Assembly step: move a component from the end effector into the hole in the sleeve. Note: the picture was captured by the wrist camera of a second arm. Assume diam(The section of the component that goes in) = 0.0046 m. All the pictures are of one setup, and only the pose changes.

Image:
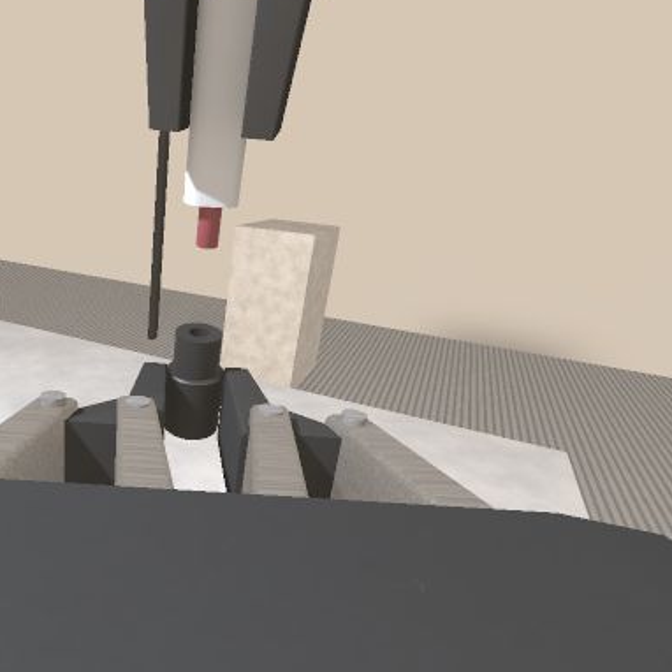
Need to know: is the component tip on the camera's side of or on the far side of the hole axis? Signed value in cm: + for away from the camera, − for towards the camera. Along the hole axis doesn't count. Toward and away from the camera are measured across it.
-0.13
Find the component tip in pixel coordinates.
(206, 245)
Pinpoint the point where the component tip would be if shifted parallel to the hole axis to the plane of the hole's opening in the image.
(198, 334)

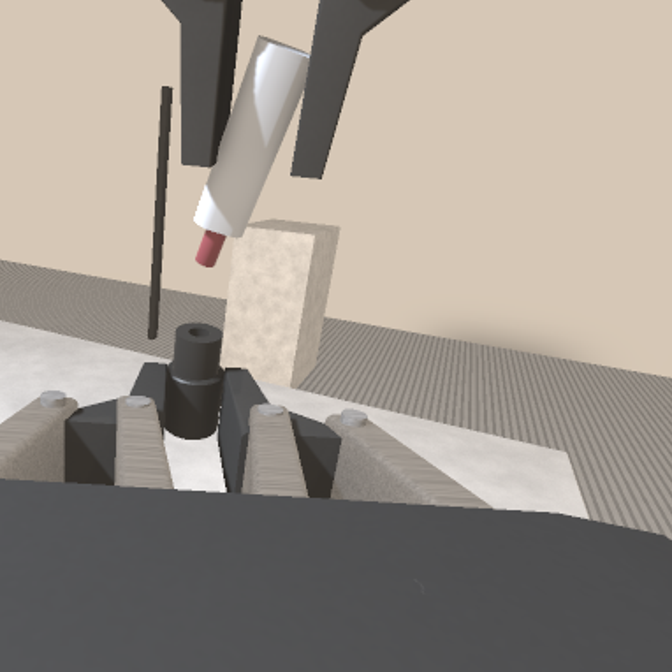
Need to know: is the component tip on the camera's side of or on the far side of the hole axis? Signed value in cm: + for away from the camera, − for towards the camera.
0.33
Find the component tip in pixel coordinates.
(204, 262)
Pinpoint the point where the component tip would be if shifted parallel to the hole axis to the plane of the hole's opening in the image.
(198, 326)

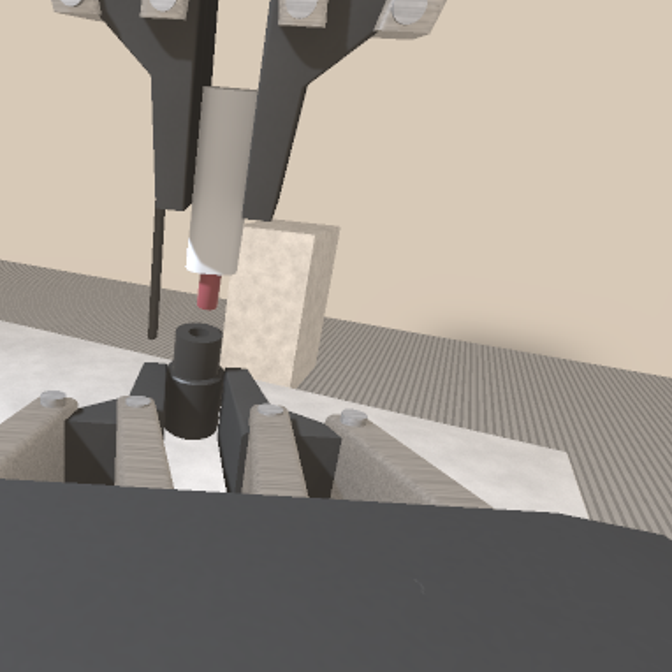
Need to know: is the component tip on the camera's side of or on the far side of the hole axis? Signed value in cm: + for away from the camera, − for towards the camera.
-0.06
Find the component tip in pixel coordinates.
(206, 306)
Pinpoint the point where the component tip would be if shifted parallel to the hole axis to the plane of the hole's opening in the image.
(204, 334)

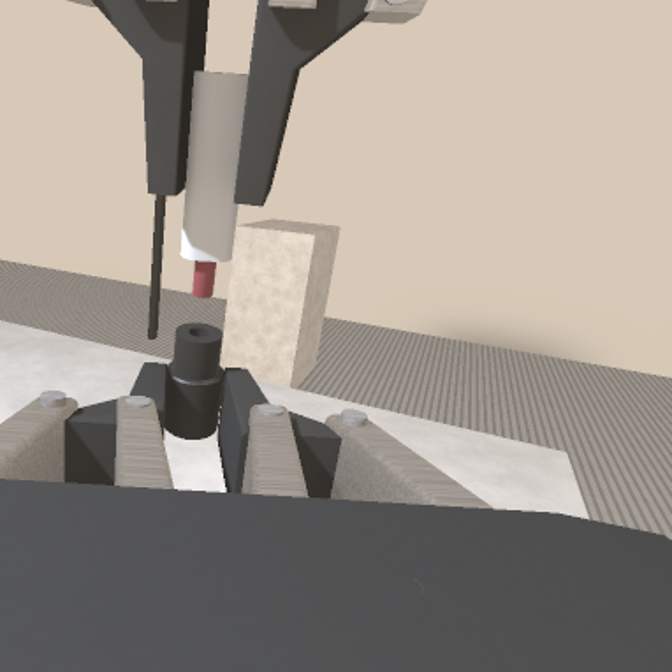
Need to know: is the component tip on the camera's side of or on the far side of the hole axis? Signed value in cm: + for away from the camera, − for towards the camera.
0.00
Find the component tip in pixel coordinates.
(202, 294)
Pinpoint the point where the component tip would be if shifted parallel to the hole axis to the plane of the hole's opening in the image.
(198, 332)

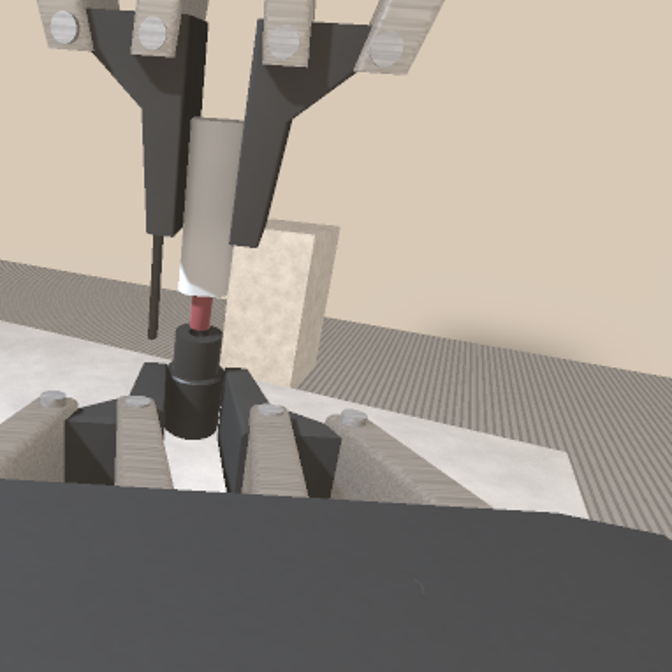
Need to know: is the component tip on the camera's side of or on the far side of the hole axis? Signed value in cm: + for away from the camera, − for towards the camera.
0.00
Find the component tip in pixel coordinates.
(199, 326)
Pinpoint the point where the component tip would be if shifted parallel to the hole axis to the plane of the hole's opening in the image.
(199, 332)

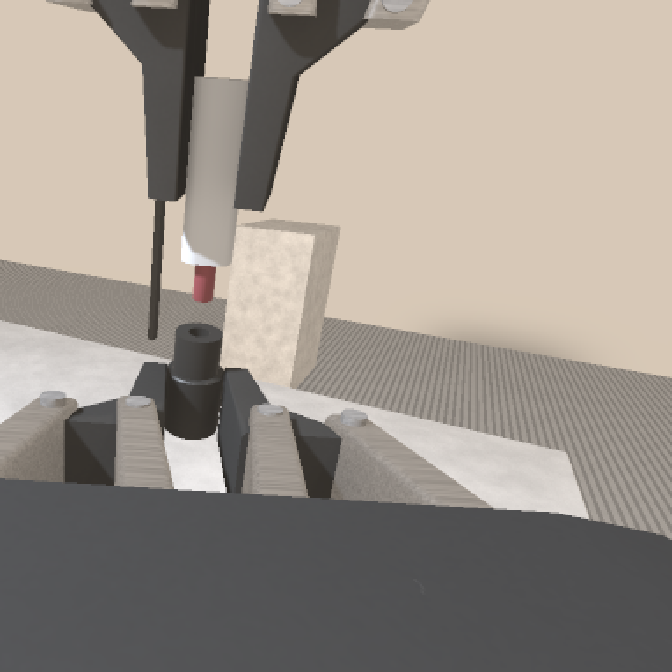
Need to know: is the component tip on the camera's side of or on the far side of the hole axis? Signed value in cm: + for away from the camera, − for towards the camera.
0.00
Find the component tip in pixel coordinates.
(202, 298)
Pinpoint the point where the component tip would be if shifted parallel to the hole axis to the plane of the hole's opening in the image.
(199, 332)

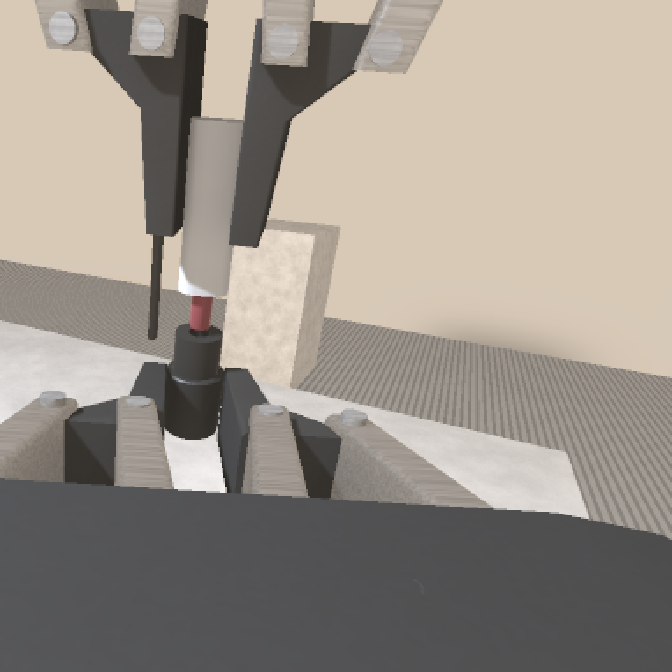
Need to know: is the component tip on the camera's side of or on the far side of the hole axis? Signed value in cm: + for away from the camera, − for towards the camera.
0.00
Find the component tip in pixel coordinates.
(199, 326)
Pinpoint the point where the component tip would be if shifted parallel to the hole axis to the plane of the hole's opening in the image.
(199, 332)

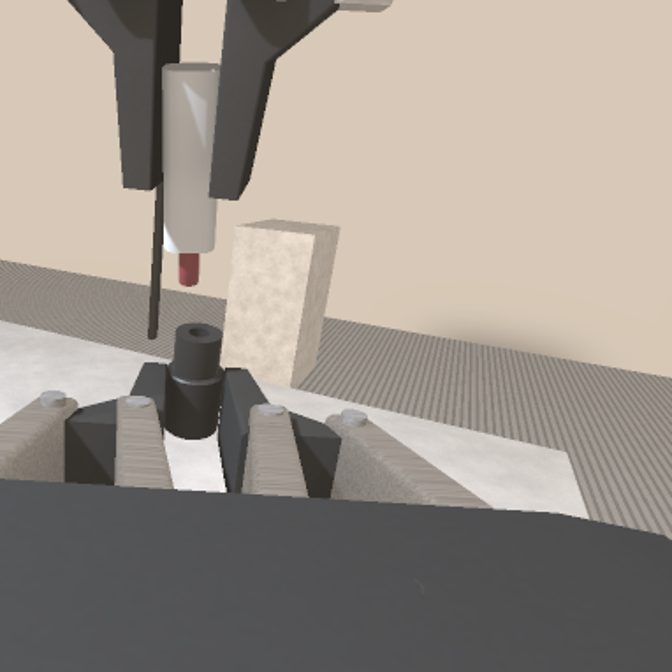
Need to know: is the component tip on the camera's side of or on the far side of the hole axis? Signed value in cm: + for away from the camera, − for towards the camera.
0.37
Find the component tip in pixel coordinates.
(188, 281)
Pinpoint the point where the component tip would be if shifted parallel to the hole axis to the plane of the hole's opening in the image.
(184, 324)
